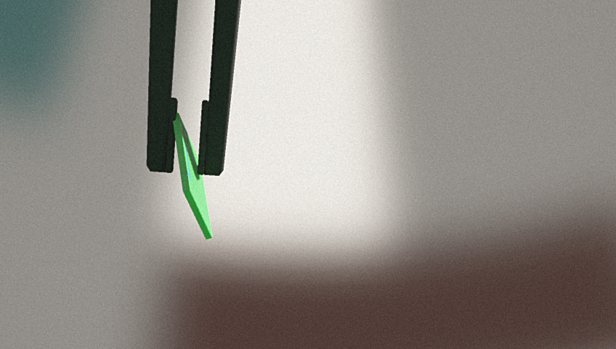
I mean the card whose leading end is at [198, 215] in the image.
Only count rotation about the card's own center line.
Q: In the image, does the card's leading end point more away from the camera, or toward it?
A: toward

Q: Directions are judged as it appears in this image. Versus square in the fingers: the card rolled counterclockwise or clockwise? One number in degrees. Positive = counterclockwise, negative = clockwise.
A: 19
